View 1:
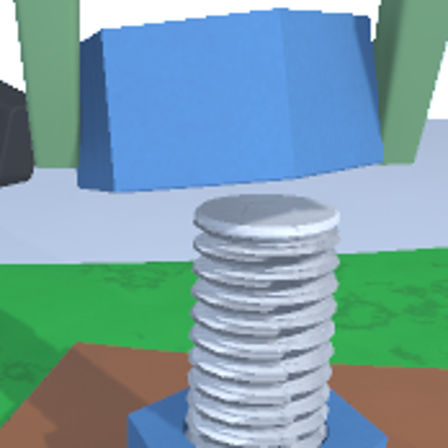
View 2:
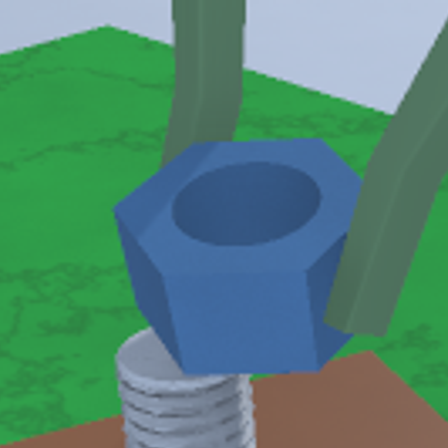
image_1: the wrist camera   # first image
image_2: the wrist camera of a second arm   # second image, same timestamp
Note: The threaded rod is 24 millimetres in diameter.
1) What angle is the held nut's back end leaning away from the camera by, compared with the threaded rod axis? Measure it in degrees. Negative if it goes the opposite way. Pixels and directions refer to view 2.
-9.6

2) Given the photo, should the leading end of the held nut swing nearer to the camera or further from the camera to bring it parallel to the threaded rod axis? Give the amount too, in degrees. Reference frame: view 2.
nearer, 9.6°

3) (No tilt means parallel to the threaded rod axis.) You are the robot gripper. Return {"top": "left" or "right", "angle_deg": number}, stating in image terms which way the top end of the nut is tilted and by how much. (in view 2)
{"top": "left", "angle_deg": 4.8}

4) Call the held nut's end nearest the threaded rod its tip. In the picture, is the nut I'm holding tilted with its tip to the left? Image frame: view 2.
No
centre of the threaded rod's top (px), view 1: (267, 209)
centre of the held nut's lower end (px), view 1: (227, 177)
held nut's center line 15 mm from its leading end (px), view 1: (217, 70)
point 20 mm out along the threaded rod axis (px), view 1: (270, 81)
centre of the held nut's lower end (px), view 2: (262, 303)
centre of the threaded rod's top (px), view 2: (181, 350)
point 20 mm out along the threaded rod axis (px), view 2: (170, 244)
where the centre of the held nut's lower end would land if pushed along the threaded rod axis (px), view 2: (265, 343)
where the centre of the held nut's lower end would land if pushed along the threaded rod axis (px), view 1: (225, 230)
